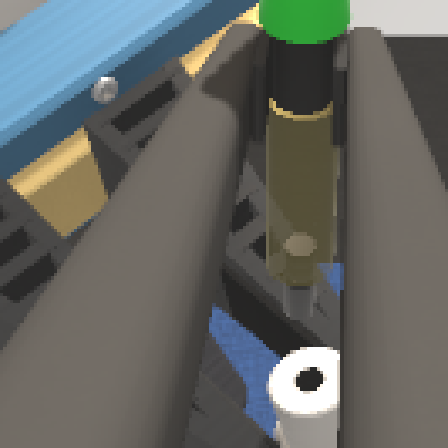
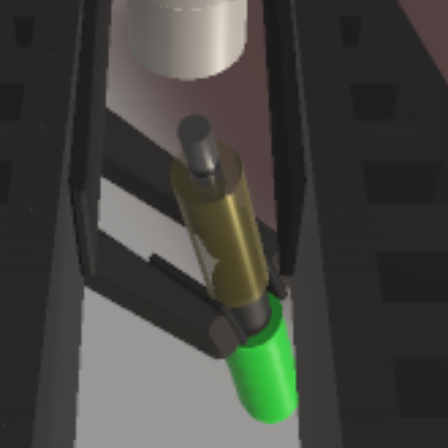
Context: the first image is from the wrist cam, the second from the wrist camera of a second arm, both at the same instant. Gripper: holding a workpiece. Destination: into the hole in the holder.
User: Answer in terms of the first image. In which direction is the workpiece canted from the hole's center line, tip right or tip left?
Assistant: left

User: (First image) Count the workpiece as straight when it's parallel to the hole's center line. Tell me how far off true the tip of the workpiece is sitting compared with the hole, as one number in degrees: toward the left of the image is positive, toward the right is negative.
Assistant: 13°

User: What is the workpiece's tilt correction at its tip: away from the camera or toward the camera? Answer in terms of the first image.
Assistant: The tip needs 3° toward the camera.

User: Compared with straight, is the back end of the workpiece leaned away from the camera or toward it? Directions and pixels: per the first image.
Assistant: Toward the camera

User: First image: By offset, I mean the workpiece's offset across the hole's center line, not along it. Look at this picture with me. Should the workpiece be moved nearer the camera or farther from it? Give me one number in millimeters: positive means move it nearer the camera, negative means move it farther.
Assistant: -1 mm
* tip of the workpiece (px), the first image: (299, 309)
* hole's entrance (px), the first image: (309, 379)
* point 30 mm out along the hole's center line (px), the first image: (259, 231)
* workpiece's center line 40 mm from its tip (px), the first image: (303, 71)
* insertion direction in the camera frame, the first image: [0.25, 0.76, 0.61]
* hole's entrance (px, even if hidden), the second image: (186, 40)
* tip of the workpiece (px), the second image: (193, 128)
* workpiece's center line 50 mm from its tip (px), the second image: (249, 320)
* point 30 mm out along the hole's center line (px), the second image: (185, 223)
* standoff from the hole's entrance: 0.015 m
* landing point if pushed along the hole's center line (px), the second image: (195, 28)
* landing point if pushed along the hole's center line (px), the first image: (322, 382)

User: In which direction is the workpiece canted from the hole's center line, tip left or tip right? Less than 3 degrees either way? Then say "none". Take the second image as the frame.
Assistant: left

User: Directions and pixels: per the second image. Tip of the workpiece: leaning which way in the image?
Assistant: Left
